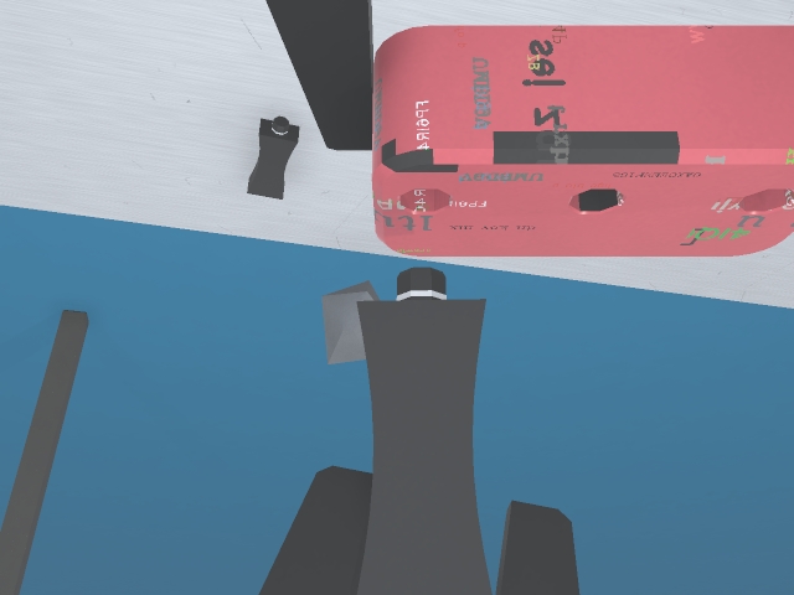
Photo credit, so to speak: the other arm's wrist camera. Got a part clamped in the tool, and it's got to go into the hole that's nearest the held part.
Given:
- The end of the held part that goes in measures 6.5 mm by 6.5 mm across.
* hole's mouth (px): [425, 202]
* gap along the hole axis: 10 mm
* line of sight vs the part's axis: 68 deg
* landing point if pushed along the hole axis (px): [420, 208]
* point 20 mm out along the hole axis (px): [427, 340]
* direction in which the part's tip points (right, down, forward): [0.00, -0.93, 0.36]
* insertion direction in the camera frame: [0.00, -0.93, 0.36]
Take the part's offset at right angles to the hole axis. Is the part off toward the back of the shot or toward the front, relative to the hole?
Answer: Toward the back
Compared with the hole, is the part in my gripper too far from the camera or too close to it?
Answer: It's too far from the camera.
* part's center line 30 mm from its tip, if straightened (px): [424, 504]
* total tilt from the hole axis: 0 deg
